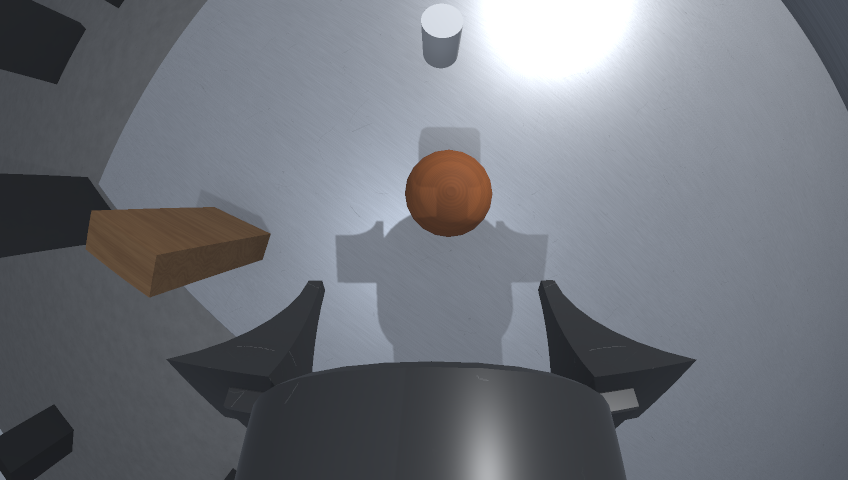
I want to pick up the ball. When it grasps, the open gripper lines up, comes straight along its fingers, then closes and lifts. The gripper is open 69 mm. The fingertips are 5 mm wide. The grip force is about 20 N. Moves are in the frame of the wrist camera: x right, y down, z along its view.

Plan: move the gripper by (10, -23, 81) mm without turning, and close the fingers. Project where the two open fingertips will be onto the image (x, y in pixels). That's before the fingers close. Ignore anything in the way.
(382, 223) and (509, 223)

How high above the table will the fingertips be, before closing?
52 mm

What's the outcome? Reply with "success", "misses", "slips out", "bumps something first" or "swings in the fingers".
misses

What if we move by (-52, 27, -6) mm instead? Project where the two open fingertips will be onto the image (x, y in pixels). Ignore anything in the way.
(189, 355) and (373, 375)

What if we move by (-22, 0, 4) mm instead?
(266, 281) and (468, 284)
